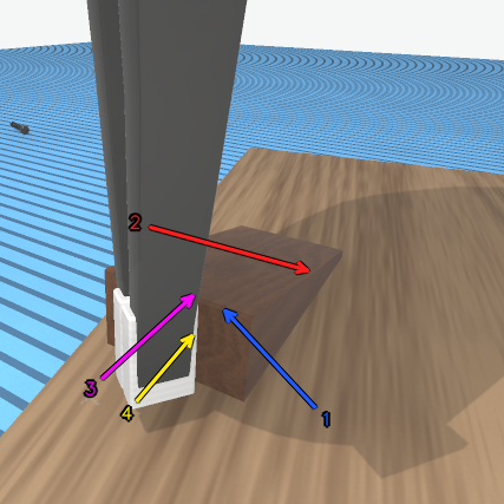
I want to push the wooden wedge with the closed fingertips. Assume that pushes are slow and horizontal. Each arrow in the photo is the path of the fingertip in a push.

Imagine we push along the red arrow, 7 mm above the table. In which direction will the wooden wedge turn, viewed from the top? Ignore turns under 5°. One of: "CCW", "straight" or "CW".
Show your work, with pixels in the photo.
The push goes from (150, 227) to (306, 270).
In the photo, it goes mostly right.
The center of mass is at (228, 288).
The push's line passes above the center of mass.
Pushing right, above the center of mass, turns it clockwise.
Answer: CW
